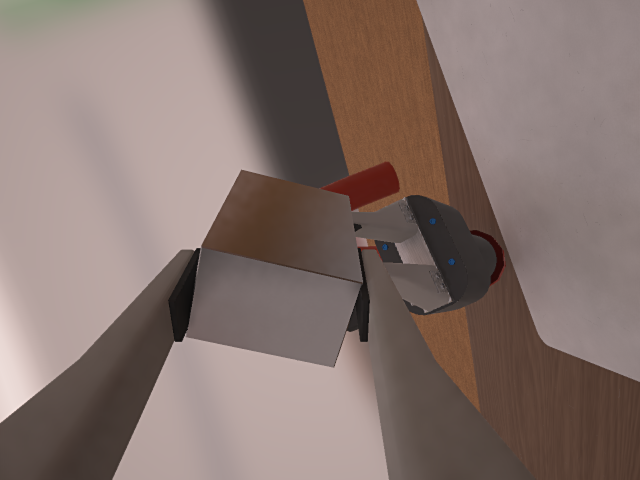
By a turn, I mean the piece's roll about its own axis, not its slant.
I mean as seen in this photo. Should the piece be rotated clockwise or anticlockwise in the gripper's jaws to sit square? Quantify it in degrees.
14.5° anticlockwise

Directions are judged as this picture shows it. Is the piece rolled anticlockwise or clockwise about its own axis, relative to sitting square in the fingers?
clockwise
